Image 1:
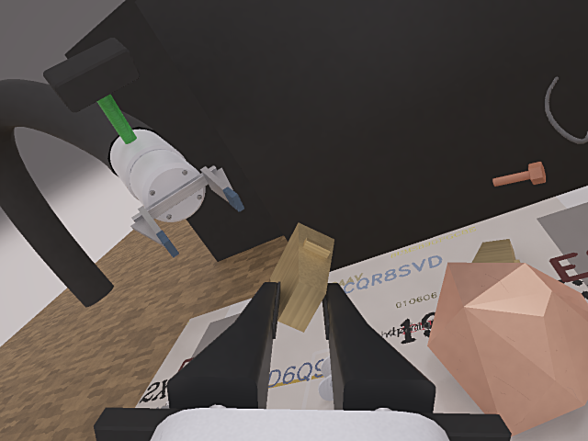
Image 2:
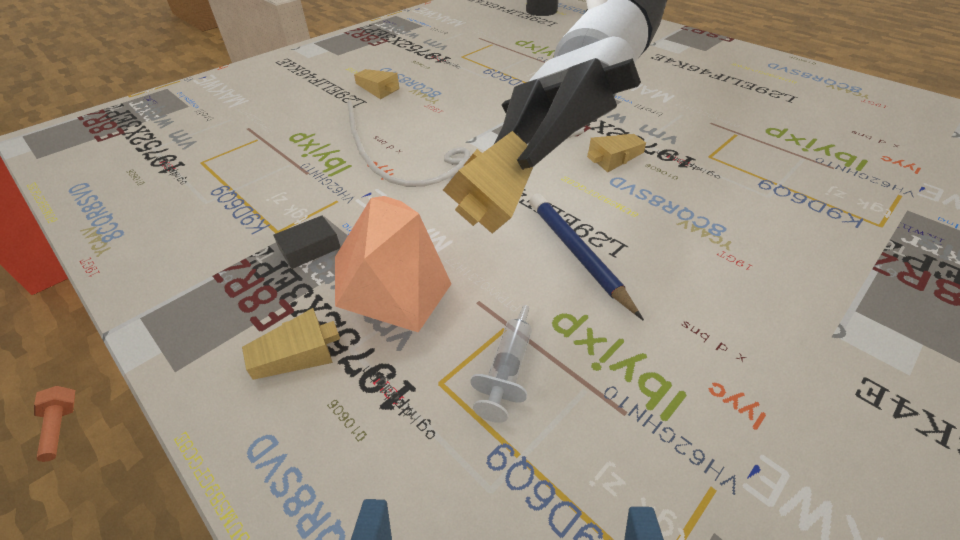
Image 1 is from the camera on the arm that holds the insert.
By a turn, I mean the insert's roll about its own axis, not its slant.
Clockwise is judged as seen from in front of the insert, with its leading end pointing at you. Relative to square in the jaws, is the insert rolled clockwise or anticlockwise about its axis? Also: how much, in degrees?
26 degrees anticlockwise

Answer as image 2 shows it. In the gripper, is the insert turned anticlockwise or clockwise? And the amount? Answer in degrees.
26 degrees anticlockwise

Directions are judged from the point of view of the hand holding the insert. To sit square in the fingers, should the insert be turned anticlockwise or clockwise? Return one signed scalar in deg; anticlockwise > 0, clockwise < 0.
+26

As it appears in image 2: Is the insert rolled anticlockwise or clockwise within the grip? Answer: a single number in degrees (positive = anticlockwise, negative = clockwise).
+26
